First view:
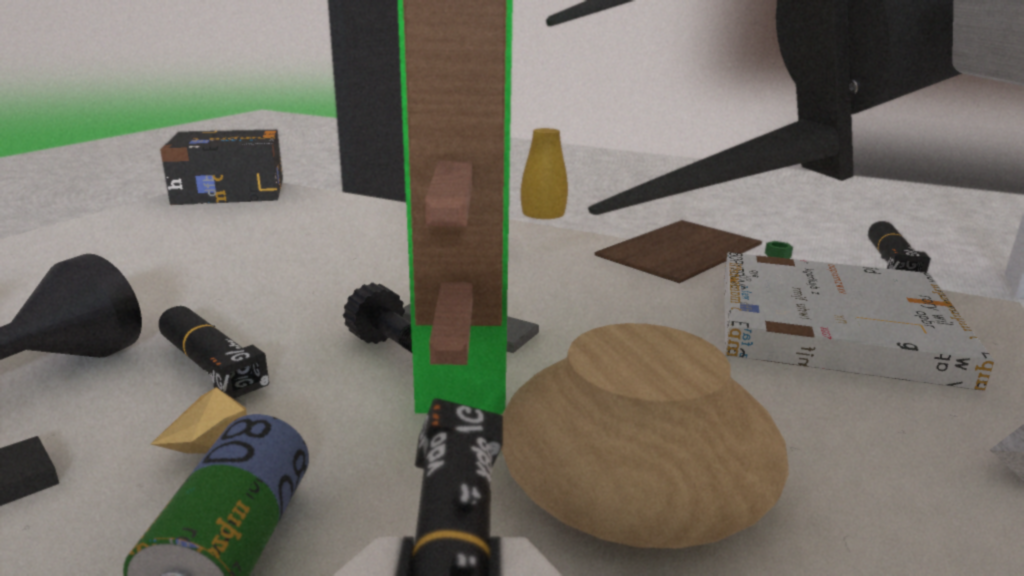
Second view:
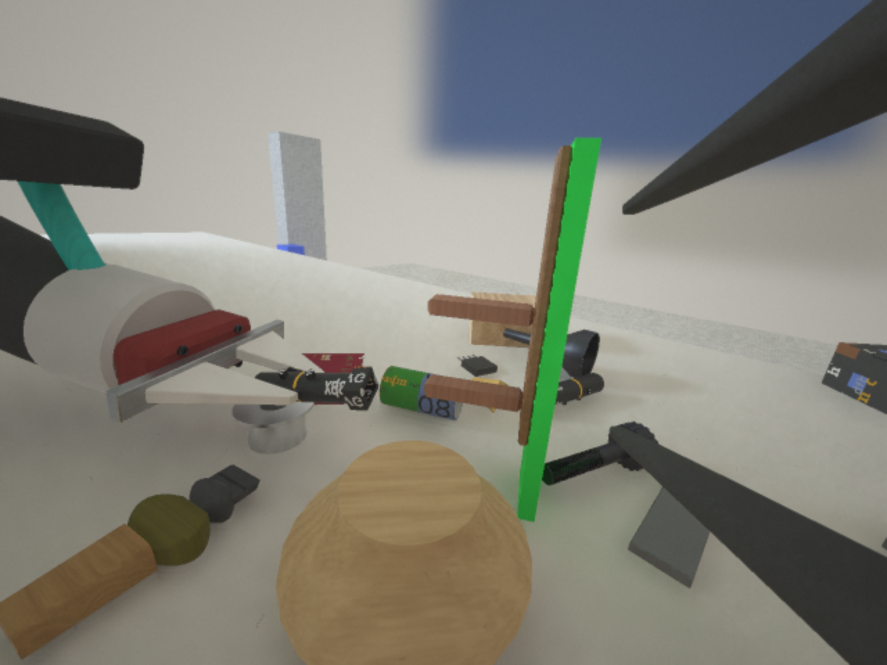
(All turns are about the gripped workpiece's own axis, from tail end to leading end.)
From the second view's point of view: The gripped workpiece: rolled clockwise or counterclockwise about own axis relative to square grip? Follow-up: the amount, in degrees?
Counterclockwise, 18°

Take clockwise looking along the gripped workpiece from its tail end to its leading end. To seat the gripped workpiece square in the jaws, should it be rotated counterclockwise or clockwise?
Counterclockwise

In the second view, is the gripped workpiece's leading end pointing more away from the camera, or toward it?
Toward
